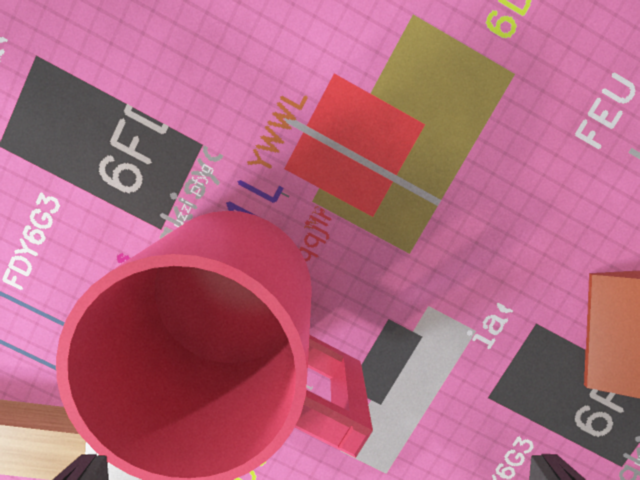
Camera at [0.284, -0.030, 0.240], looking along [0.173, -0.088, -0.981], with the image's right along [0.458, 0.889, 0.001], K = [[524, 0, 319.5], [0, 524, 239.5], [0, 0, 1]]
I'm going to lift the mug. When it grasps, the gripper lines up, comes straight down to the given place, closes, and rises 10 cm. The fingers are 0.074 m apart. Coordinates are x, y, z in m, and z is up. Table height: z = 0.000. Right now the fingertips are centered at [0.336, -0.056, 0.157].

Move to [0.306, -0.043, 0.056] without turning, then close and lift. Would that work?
No

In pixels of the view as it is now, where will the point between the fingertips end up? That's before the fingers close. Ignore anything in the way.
[312, 208]

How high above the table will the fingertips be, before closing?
0.056 m
